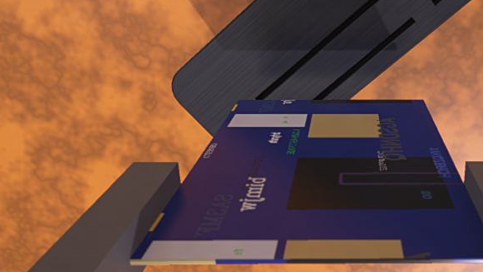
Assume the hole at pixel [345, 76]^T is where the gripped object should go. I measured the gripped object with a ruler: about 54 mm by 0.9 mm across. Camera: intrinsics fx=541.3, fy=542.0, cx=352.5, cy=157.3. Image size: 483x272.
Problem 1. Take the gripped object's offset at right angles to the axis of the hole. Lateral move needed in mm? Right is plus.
4 mm

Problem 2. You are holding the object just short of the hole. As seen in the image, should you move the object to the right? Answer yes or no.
Yes

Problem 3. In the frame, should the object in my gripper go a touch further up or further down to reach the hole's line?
up

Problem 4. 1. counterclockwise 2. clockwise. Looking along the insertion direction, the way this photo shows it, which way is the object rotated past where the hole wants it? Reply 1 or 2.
2

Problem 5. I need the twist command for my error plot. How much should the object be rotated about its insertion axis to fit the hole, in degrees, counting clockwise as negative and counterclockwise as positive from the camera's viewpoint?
40°

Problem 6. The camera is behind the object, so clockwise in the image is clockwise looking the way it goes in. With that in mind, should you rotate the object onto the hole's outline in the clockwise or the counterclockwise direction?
Rotate it in the counterclockwise direction.
